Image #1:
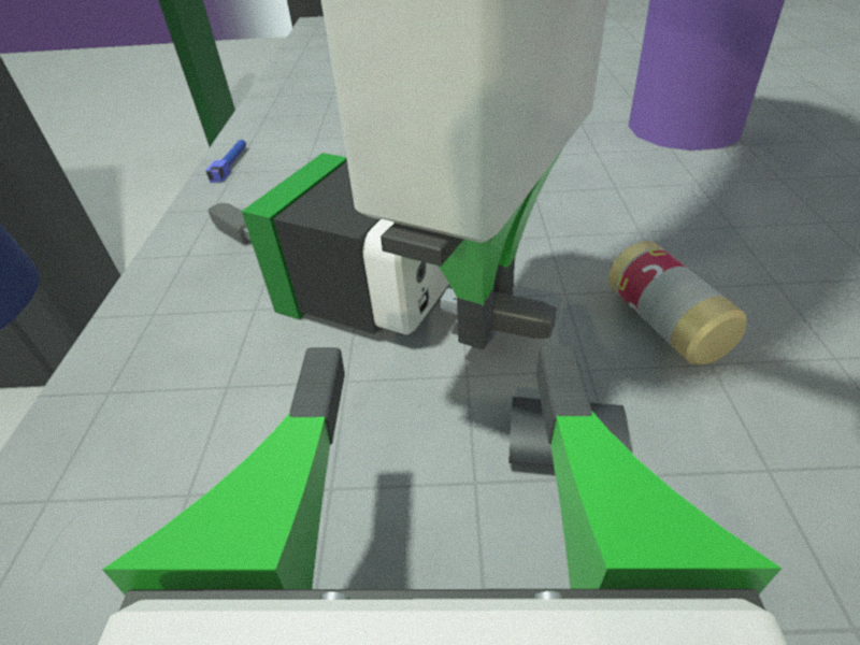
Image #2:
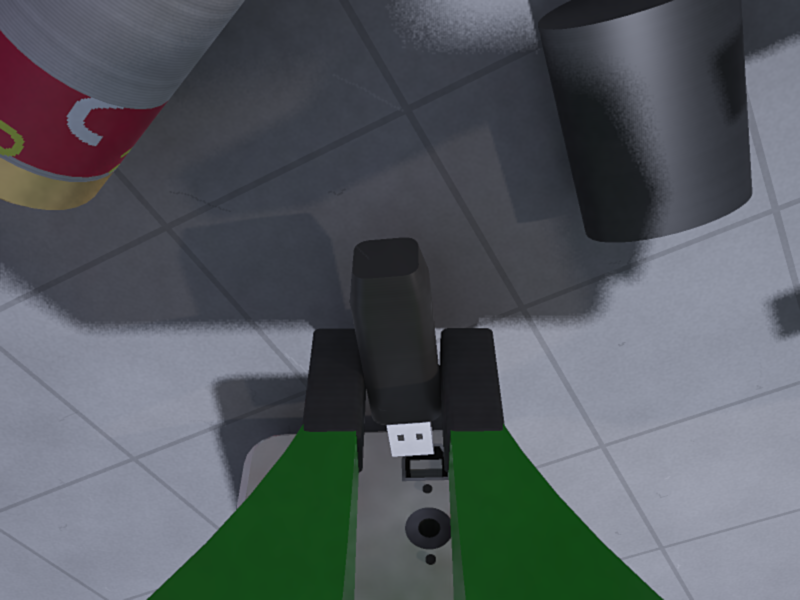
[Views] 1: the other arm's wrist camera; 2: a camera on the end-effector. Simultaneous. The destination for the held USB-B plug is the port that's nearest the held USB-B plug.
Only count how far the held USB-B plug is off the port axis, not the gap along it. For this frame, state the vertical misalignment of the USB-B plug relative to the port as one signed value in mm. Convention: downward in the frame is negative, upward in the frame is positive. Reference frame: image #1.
+2.7 mm
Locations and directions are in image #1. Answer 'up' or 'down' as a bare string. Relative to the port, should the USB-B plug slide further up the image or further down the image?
down
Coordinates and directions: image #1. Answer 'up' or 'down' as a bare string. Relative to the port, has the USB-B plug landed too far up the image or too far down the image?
up
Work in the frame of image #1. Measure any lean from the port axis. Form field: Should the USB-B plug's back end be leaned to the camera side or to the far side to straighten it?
The back end should be leaned 3° to the camera side.
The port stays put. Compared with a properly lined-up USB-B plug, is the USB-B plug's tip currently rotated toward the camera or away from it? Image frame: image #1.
The tip is rotated 3° toward the camera.
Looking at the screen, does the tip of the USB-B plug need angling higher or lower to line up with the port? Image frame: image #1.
Higher
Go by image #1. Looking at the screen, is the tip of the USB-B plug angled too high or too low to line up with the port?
Too low
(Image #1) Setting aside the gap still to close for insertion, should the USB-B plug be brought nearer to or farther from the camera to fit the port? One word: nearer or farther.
nearer
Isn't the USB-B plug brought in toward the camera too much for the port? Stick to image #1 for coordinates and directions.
No
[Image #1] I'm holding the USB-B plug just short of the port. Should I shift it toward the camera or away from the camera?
I should shift it toward the camera.
